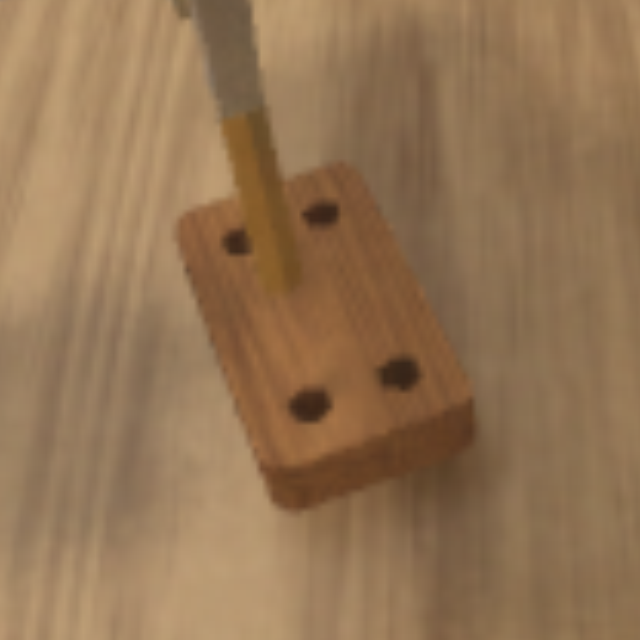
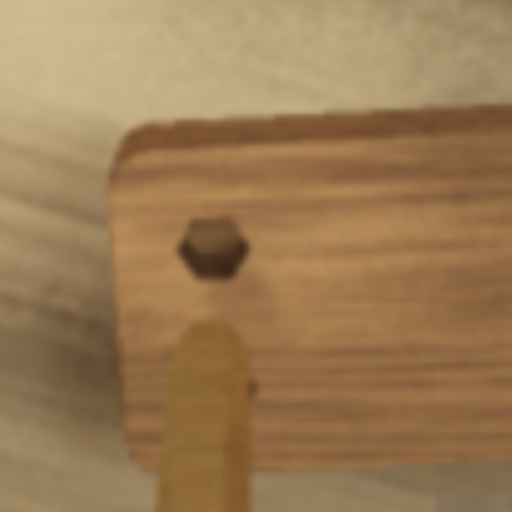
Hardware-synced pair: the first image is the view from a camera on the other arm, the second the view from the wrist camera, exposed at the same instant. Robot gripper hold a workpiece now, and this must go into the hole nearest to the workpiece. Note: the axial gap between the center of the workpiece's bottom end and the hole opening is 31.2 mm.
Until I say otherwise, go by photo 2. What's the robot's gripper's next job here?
It's lined up and straight, so push it straight in.
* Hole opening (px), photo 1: (310, 404)
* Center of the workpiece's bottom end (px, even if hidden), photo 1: (281, 281)
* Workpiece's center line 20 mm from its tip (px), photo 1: (260, 191)
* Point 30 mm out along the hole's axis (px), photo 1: (282, 287)
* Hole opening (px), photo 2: (213, 249)
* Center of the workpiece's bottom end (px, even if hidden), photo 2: (210, 351)
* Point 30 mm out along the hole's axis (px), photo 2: (208, 345)
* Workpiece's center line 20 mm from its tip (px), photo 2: (206, 433)
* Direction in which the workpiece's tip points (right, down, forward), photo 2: [0.00, -0.23, 0.97]
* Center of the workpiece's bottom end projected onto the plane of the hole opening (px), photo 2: (215, 250)
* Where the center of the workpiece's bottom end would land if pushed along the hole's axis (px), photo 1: (310, 403)
